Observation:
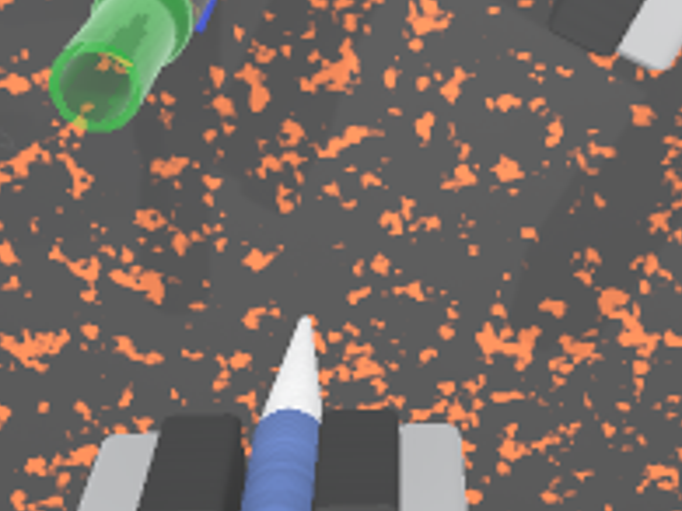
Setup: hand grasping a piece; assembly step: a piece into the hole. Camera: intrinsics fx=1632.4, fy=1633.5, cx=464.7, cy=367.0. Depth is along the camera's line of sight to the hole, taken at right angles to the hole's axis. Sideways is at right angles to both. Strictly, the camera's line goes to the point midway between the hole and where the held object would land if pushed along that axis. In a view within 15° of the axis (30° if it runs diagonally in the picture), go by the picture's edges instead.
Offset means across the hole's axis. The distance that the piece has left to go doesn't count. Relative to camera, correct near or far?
Near

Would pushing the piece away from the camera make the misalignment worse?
Yes

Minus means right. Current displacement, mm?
-37 mm

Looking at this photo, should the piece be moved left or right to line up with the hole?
It should be moved left.

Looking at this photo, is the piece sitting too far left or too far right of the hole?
It's sitting too far right.
